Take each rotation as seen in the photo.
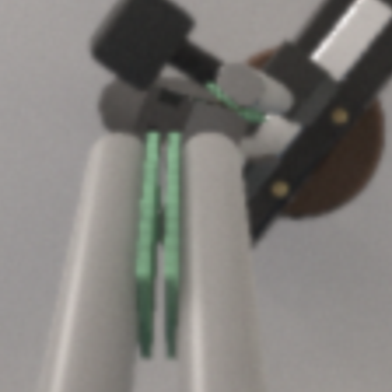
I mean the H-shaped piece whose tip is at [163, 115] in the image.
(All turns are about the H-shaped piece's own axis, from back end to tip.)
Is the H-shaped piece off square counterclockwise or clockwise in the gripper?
Counterclockwise
